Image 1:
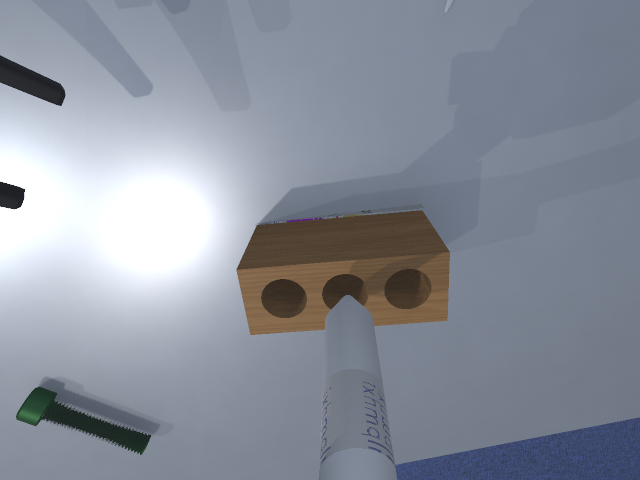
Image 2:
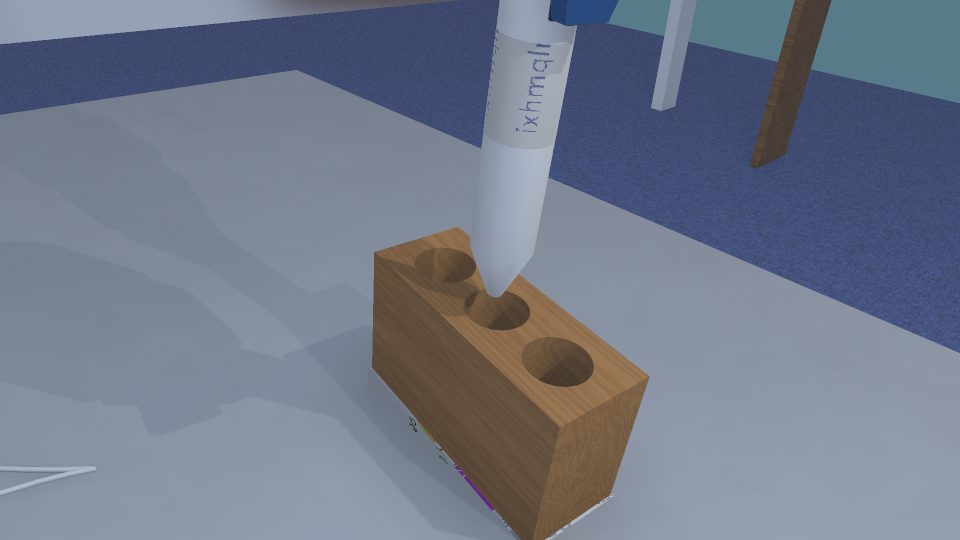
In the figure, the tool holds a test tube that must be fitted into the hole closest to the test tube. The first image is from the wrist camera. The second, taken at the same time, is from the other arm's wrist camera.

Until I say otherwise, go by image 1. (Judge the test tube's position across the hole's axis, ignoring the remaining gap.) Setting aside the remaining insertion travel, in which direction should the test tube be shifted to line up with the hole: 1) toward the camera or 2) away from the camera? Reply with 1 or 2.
2

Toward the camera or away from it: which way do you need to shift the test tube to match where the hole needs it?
Away

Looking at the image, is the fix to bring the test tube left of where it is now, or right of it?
The fix is to bring it left.
